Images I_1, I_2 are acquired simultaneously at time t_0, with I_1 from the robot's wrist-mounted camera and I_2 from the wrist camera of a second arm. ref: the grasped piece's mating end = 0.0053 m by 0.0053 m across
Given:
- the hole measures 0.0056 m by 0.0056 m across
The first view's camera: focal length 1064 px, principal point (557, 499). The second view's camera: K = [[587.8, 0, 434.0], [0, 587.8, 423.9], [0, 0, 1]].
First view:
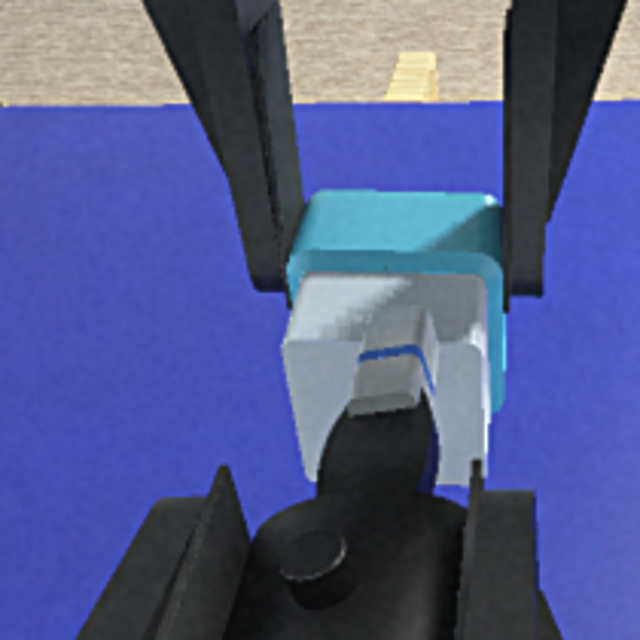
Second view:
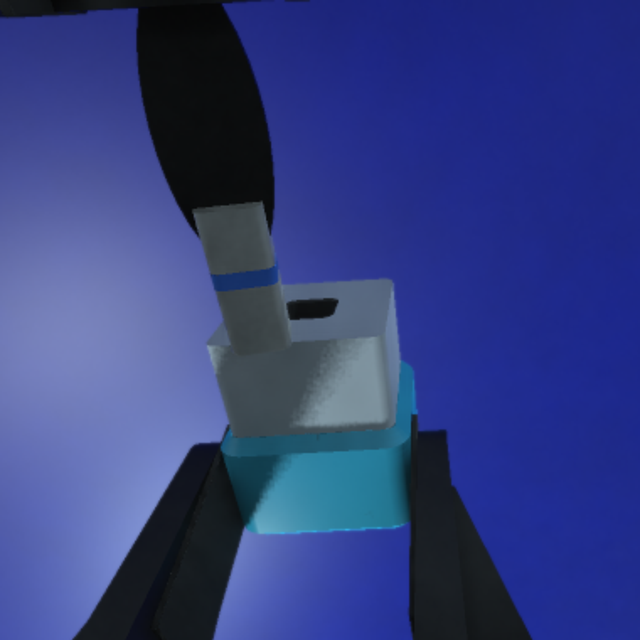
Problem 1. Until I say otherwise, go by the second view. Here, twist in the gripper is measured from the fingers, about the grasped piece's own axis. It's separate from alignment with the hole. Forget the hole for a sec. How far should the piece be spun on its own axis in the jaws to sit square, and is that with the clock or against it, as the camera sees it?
8.4 degrees with the clock
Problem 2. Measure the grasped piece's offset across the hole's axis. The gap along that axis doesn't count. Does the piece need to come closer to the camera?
No.
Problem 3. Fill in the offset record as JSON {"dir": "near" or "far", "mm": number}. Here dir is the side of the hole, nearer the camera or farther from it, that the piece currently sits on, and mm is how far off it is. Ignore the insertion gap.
{"dir": "near", "mm": 9.5}
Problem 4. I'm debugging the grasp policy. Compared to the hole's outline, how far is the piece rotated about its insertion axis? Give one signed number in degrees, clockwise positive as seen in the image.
-11.7°
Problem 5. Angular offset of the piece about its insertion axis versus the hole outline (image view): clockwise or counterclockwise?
counterclockwise
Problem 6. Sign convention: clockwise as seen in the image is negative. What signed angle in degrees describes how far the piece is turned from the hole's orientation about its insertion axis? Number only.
11.7
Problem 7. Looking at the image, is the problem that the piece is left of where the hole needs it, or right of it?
It's left of it.
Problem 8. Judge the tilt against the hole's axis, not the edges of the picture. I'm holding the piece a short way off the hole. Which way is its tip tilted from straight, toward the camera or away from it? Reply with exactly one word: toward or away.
away
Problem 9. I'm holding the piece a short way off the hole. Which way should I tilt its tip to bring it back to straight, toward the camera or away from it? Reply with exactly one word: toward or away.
toward
